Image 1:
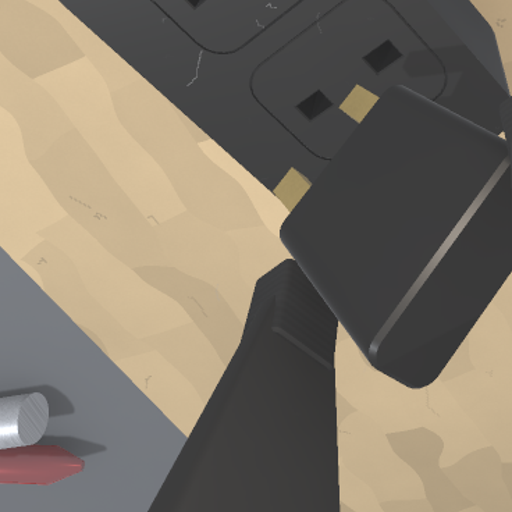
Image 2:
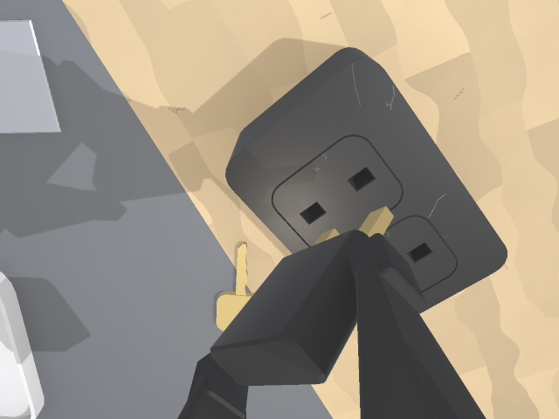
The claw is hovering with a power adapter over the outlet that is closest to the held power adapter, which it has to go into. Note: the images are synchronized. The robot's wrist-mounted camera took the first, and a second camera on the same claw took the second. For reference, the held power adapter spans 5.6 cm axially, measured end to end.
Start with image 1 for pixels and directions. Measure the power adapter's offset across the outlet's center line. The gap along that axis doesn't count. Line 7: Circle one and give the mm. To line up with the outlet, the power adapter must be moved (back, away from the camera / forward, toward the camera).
Forward, toward the camera, 2 mm

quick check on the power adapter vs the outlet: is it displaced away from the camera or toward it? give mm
away from the camera, 2 mm

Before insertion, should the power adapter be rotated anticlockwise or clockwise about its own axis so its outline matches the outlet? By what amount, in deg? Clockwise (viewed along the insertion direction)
clockwise, 3 degrees

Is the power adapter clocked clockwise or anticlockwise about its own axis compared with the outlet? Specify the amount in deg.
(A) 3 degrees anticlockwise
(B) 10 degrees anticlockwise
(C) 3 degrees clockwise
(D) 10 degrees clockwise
A

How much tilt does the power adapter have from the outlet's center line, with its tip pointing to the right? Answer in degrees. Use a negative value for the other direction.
-26

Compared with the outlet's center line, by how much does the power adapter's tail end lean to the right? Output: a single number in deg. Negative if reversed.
26

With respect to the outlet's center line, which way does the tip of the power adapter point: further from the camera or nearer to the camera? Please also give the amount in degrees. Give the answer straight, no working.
further, 19 degrees
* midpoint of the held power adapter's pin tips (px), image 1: (321, 141)
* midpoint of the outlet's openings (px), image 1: (348, 82)
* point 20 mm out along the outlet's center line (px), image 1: (340, 129)
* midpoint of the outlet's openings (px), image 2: (336, 196)
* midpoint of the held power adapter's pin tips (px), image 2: (355, 224)
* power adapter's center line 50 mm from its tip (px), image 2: (273, 345)
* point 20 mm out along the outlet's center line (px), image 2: (342, 222)
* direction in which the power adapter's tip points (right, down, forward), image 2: [0.52, -0.56, 0.65]
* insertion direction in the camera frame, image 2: [0.03, -0.45, 0.89]
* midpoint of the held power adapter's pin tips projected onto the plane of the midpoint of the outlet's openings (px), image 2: (347, 194)
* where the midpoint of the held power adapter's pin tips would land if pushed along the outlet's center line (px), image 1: (332, 85)

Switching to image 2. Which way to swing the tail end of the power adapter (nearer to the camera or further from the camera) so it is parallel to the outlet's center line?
nearer
